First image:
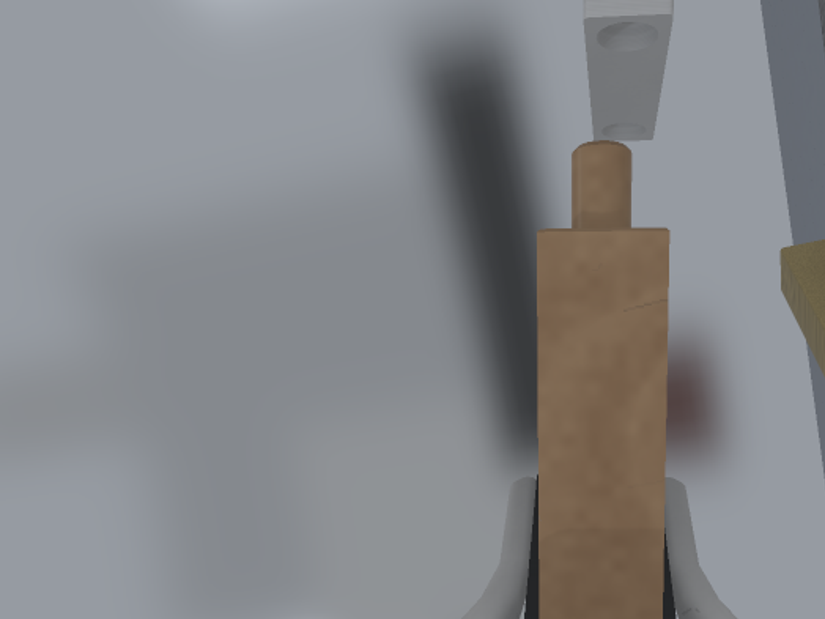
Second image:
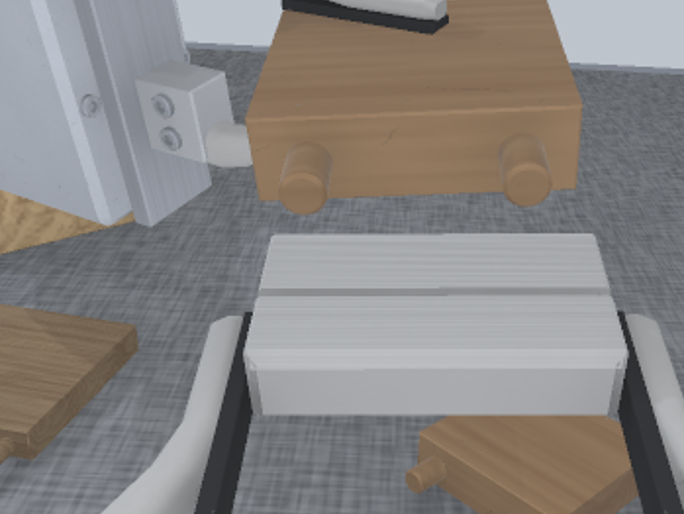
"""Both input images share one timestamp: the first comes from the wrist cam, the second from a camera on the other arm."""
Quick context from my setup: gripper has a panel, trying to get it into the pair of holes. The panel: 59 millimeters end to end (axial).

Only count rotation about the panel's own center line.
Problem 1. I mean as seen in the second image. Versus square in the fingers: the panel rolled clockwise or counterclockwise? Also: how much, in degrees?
0 deg
